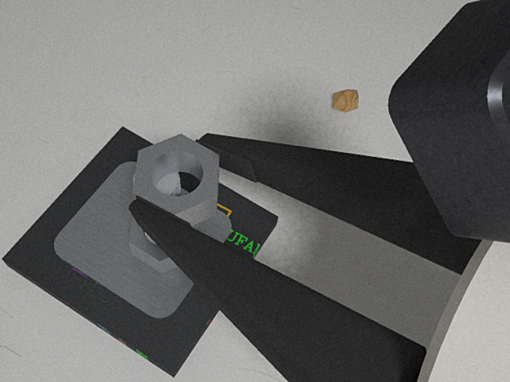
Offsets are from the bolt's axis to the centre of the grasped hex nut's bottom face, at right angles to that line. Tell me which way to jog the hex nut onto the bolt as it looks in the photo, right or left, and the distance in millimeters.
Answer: Left, 9 millimeters
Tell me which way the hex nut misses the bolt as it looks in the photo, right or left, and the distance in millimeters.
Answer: Right, 9 millimeters
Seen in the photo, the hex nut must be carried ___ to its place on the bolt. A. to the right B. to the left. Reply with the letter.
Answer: B
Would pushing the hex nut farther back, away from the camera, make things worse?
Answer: No
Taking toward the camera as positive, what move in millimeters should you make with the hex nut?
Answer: -9 mm
